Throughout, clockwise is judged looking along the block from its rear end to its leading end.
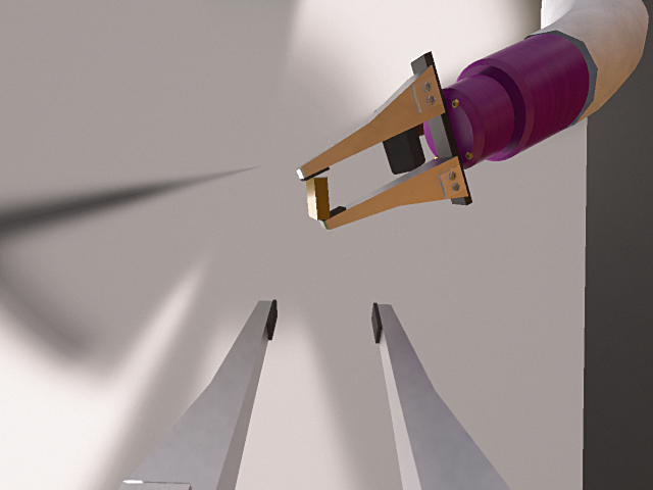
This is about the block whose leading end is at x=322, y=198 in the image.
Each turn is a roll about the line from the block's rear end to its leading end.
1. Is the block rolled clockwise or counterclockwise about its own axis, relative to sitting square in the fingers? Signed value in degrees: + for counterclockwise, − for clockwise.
+20
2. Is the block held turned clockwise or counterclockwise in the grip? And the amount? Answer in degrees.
counterclockwise, 20 degrees
